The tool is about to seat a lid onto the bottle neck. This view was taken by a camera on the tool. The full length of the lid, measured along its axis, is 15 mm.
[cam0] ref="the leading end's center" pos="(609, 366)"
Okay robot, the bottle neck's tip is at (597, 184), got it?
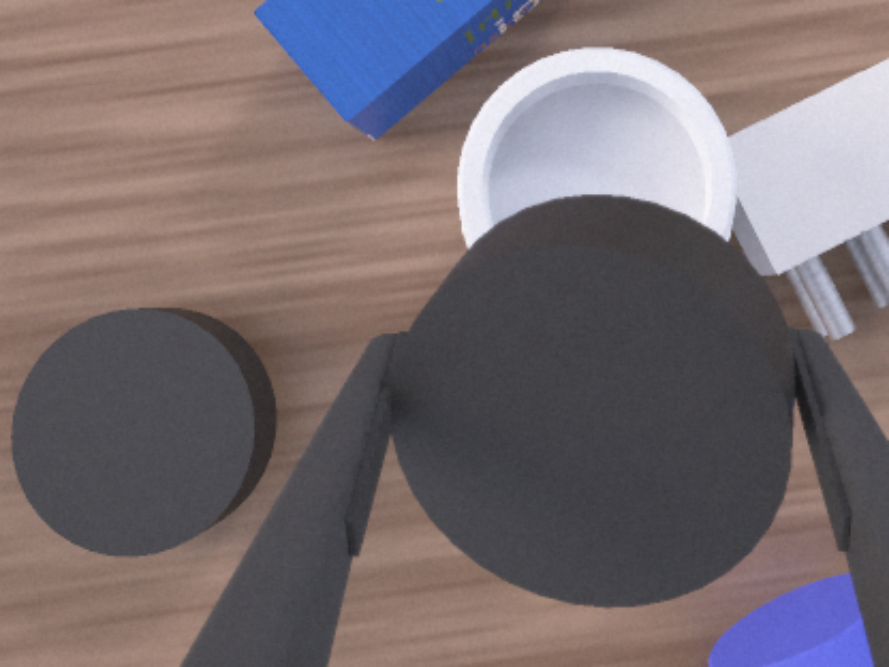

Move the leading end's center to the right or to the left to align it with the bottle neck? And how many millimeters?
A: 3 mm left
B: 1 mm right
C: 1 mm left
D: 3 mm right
C

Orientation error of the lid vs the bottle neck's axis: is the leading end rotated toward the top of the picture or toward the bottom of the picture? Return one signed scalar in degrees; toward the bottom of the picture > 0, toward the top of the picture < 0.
-24

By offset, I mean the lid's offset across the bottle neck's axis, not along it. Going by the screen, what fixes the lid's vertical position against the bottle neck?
Bring it higher

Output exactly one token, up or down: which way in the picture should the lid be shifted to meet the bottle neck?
up

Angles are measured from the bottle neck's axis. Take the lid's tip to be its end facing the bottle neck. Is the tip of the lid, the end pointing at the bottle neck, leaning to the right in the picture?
Yes

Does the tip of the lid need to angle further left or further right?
Further left
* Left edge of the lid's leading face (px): (433, 351)
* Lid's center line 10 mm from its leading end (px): (593, 411)
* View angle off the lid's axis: 30°
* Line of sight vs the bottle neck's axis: 5°
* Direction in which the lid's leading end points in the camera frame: [0.19, -0.31, 0.93]
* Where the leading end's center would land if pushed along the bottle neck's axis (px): (607, 357)
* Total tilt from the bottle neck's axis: 27°
